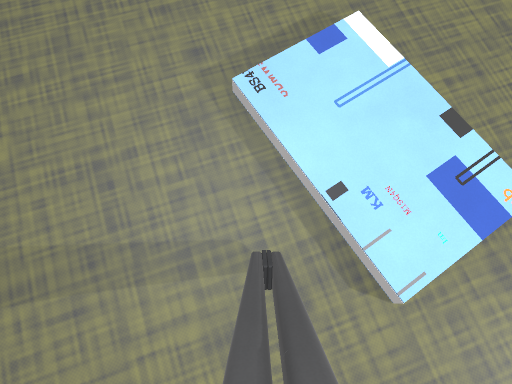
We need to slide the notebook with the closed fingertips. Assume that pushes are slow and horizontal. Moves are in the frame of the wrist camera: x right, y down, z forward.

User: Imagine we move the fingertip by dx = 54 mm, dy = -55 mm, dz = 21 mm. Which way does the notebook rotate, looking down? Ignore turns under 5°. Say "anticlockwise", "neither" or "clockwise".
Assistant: neither

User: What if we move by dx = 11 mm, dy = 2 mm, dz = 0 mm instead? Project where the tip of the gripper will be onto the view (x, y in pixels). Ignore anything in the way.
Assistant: (290, 266)

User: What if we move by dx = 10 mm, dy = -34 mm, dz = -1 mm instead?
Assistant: (286, 187)

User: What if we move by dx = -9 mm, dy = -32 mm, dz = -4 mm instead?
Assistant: (245, 191)
